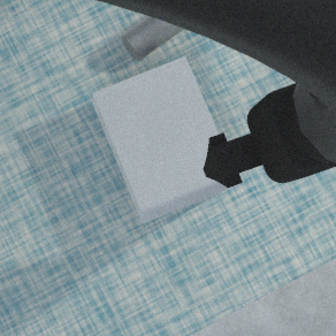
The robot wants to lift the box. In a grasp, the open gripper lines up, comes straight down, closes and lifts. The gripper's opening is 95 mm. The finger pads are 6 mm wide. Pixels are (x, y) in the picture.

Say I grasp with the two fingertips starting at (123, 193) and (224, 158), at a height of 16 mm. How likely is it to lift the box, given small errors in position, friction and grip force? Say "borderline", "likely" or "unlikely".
likely
